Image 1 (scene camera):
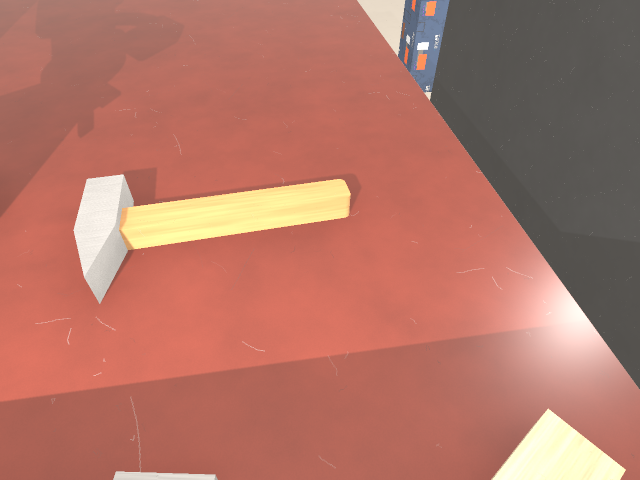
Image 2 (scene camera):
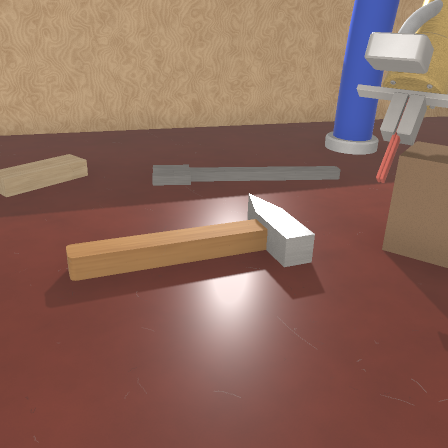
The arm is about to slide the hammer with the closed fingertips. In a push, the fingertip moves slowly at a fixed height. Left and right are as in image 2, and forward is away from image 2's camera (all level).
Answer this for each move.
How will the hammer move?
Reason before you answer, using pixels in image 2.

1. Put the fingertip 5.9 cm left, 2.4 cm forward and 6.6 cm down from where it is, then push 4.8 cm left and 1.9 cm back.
Center of mass: [266, 232]
Path: [306, 231] to [262, 238]
The line of the push goes through the center of mass.
That leaves almost no lever to turn it.
Answer: It slides along with almost no turn.
